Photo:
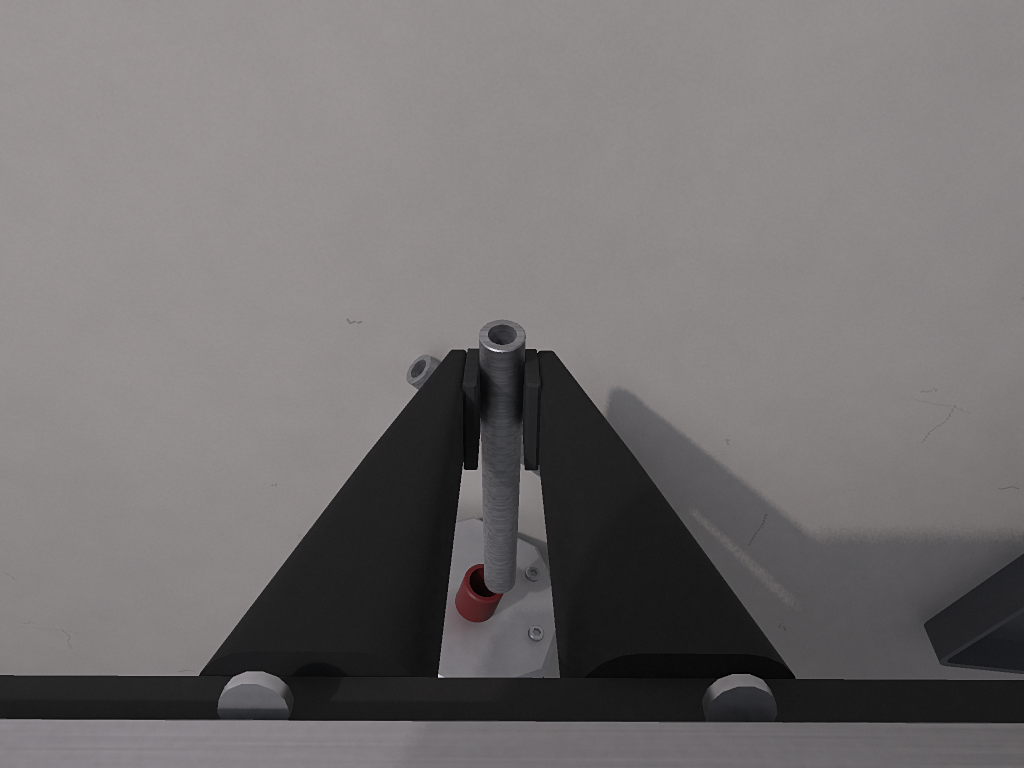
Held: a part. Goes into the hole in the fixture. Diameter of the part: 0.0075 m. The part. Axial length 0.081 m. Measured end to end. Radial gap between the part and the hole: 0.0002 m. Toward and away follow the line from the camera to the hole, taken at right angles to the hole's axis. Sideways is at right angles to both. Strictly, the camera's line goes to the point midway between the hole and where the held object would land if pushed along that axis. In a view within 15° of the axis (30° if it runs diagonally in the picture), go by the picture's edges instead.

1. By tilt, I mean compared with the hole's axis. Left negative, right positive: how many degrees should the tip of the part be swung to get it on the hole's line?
-12°
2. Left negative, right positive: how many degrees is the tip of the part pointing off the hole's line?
12°
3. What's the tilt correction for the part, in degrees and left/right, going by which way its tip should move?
12° left
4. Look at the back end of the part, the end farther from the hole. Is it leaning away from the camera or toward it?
Toward it
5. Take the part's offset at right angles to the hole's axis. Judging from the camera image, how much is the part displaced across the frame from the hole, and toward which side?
3 mm toward the right
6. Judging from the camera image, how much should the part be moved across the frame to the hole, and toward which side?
3 mm toward the left
